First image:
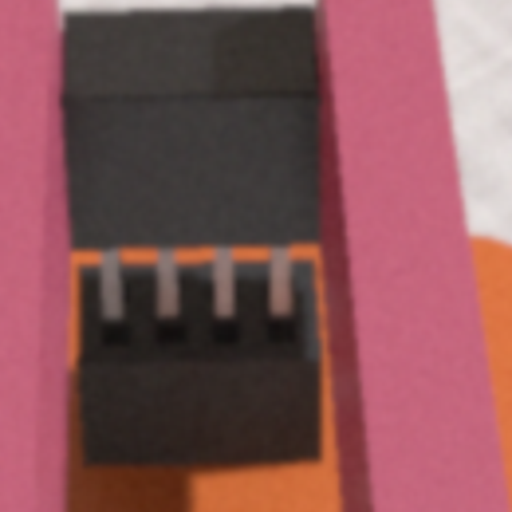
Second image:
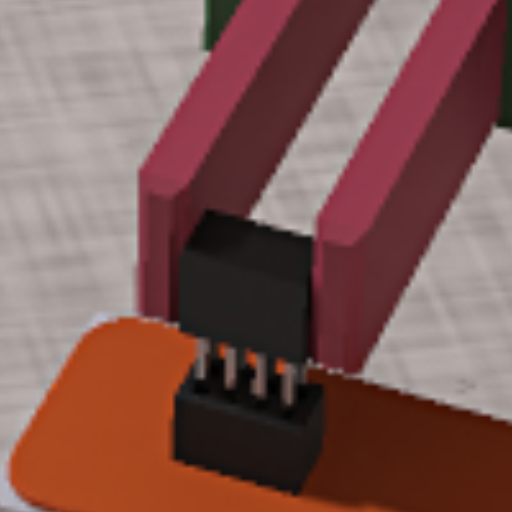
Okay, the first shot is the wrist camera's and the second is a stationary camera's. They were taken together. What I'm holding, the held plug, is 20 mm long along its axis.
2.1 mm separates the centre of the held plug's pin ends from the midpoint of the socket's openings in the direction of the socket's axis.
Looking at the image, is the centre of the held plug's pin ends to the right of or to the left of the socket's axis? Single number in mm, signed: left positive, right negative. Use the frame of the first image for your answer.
0
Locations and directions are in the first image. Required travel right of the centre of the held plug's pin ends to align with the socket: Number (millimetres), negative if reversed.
0
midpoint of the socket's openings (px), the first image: x=197, y=310
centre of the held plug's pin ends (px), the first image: x=195, y=287
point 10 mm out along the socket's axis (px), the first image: x=194, y=199
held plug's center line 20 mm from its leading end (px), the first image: x=189, y=53
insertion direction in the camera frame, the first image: [0.05, 0.80, 0.60]
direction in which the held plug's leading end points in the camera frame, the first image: [0.05, 0.80, 0.60]
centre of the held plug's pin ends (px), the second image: x=251, y=378
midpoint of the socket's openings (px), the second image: x=249, y=391
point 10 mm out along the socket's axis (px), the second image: x=252, y=326
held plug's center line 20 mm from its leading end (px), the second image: x=256, y=247
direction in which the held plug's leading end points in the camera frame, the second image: [0.01, 0.77, 0.64]
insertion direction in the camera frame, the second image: [0.01, 0.77, 0.64]
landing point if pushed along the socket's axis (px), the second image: x=250, y=391
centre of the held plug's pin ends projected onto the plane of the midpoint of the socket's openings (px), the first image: x=196, y=310
